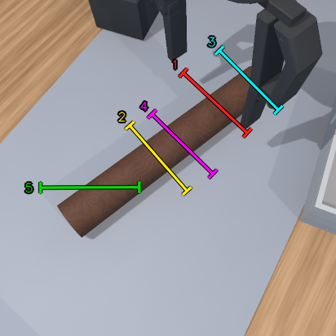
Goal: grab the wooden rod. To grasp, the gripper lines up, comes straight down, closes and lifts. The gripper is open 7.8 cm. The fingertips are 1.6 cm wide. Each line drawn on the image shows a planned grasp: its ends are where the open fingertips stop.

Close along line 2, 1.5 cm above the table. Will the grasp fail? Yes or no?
No
